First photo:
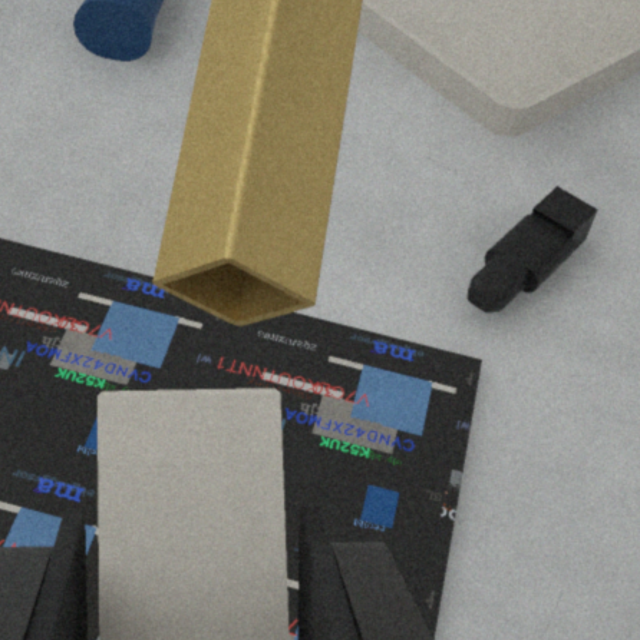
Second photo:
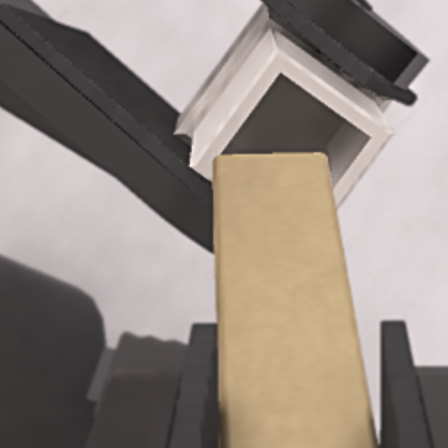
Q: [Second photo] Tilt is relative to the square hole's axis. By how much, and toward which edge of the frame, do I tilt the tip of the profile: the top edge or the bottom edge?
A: 16° toward the bottom edge
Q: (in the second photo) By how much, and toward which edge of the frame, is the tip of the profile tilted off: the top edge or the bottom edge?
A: 16° toward the top edge
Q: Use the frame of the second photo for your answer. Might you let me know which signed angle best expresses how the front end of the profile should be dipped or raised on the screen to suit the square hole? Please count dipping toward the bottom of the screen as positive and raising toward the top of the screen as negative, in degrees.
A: +16°
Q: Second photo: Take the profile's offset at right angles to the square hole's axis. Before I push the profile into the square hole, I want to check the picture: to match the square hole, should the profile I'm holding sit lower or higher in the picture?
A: higher
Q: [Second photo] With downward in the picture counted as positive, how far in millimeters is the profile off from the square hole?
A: +3.4 mm
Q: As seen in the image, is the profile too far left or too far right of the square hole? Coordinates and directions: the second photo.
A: Too far left
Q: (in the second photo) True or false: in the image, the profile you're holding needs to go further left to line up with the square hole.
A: False
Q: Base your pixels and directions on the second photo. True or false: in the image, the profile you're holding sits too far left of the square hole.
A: True
